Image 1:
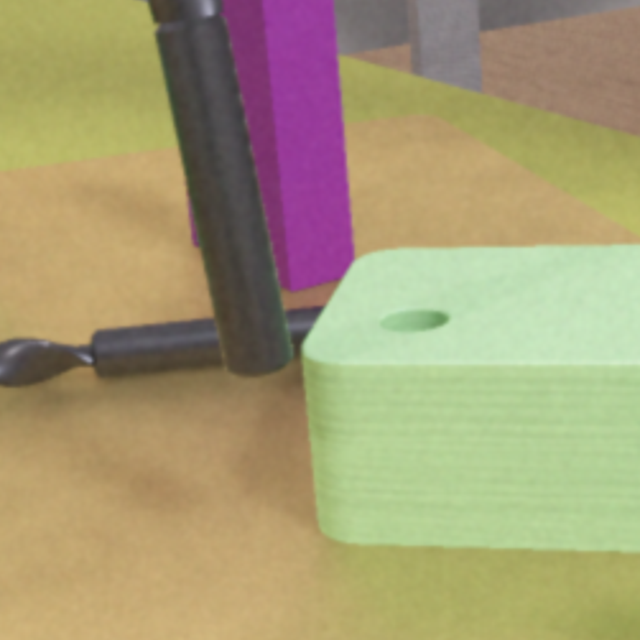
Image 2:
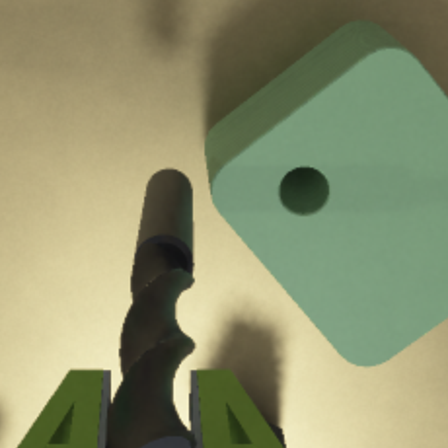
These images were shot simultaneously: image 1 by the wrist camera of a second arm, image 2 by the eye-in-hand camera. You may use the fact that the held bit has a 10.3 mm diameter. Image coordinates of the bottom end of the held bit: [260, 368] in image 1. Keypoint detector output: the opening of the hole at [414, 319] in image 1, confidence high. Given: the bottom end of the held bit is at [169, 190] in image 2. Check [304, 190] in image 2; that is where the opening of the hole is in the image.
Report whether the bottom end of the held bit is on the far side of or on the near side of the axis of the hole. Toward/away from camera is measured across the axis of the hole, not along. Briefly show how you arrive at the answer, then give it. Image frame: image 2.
Image 2: leading end at [169, 190], hole at [304, 190]
Image 1: leading end at [260, 368], hole at [414, 319]
Let g be the gap along the axis, d the offset away from image 2's camera, and s the offset to the right in image 2
s ≈ -29.3 mm
In image 2 it looks -10.7 mm out along the axis: 0.38 g + 0.91 d + 0.16 s = -10.7
In image 1 it looks -5.7 mm out along the axis: 0.94 g - 0.21 d + 0.28 s = -5.7
Solving: g = 1.1 mm, d = -7.1 mm
=> near side
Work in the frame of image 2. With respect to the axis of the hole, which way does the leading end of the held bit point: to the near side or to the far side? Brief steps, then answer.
If it were straight, the held bit would be seen about 21° from end-on
It's seen about 14° from end-on
Its tail end leans 21 - 14 = 7° to the near side, so its leading end points to the far side
=> far side
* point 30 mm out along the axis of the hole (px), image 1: [401, 136]
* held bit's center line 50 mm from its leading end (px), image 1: [191, 33]
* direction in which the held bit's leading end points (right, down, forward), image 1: [0.18, 0.95, 0.24]
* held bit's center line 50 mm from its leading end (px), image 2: [163, 262]
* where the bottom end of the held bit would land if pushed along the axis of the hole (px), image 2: [169, 188]
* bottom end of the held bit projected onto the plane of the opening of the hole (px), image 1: [261, 374]
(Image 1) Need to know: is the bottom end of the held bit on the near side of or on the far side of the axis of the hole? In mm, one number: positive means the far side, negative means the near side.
-17.8
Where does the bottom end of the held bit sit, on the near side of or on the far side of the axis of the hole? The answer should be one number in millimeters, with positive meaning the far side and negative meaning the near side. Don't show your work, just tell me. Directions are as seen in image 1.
-17.8
